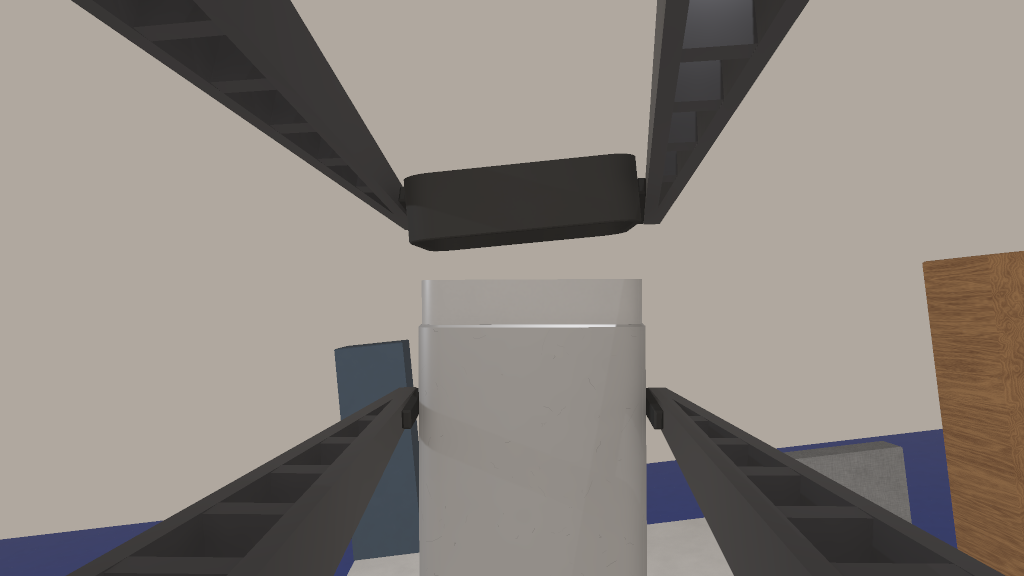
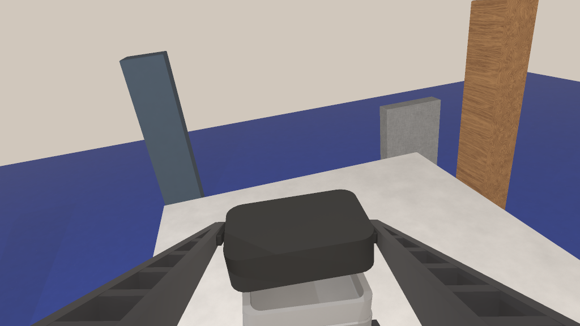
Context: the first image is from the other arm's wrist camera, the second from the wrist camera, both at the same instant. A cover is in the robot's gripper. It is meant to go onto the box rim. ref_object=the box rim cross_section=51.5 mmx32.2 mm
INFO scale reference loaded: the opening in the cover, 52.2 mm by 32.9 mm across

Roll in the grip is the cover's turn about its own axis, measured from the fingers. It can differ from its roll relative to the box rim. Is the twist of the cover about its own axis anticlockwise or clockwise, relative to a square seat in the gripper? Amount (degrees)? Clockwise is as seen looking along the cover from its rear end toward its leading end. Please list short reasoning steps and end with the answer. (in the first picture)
Across its leading end, its midline runs from (419, 247) to (634, 227)
Square in the fingers, that would run from (422, 248) to (635, 225)
So it's rolled about 7° anticlockwise
Final answer: anticlockwise, 7°
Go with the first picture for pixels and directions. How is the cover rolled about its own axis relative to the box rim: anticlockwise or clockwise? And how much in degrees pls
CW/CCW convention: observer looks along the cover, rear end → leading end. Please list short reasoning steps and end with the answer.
Across its leading end, its midline runs from (419, 247) to (634, 227)
Matched to the box rim, that would run from (418, 247) to (634, 227)
So it's rolled about 1° clockwise
Final answer: clockwise, 1°
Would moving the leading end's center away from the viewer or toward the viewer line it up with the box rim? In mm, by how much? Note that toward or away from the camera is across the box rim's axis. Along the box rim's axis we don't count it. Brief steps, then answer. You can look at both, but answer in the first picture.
The first picture: leading end at (525, 237), box rim at (531, 280)
The second picture: leading end at (298, 250), box rim at (303, 278)
Let g be the gap along the axis, d the offset away from the first picture's camera, and s the offset to the right in the first picture
s ≈ -1.3 mm
In the first picture it looks 11.2 mm out along the axis: 1.0 g - 0.02 d = 11.2
In the second picture it looks 10.8 mm out along the axis: 0.72 g + 0.68 d + 0.12 s = 10.8
Solving: g = 11.3 mm, d = 4.2 mm
Final answer: toward, 4.2 mm
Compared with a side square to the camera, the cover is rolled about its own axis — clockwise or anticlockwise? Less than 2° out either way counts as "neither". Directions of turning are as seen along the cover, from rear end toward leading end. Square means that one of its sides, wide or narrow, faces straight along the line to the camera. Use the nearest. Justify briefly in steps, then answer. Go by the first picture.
Across its leading end, its midline runs from (419, 247) to (634, 227)
Square to the camera, that would run from (418, 247) to (634, 227)
So it's rolled about 1° clockwise
Final answer: neither
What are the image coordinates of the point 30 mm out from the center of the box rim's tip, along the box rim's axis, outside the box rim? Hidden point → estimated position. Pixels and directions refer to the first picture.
(530, 162)
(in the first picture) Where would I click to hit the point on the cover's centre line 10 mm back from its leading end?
(522, 199)
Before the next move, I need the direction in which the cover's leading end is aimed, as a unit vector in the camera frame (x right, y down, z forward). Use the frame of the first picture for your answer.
[0.09, 1.00, -0.01]
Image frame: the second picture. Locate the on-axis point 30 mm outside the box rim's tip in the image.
(303, 218)
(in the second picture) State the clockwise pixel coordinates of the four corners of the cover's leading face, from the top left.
(233, 234), (352, 215), (379, 270), (230, 296)
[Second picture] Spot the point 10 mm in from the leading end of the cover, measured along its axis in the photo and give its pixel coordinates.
(296, 231)
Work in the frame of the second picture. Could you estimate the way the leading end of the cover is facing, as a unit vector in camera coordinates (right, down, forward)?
[0.11, 0.89, 0.43]
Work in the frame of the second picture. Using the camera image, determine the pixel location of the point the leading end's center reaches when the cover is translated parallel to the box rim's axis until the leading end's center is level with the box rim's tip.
(299, 271)
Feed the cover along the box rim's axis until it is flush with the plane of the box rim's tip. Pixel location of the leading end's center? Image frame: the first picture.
(526, 281)
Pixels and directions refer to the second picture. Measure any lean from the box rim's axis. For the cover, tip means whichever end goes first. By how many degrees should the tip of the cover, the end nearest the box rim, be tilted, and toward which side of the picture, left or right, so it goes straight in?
5° to the left
